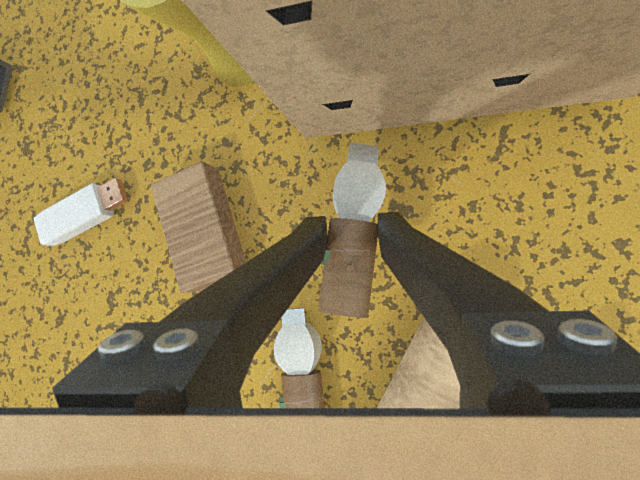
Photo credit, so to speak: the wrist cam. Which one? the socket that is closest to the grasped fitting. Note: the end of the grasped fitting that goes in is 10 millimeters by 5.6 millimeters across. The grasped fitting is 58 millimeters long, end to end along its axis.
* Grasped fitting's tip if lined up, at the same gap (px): (340, 144)
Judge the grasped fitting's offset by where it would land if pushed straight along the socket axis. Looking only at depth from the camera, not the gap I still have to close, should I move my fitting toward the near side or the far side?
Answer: Toward the near side.
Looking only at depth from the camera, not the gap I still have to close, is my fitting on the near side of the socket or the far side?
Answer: It's on the far side.
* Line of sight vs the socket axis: 66.5°
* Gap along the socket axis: 14 mm
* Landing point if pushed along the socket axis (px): (362, 108)
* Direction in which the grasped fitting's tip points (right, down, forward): [0.13, -0.99, 0.06]
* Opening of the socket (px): (339, 105)
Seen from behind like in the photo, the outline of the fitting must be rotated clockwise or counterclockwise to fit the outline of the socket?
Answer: counterclockwise
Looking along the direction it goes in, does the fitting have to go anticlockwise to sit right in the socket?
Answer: Yes
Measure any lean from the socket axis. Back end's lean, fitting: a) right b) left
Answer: b
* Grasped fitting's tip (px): (363, 146)
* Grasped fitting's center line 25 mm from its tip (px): (354, 217)
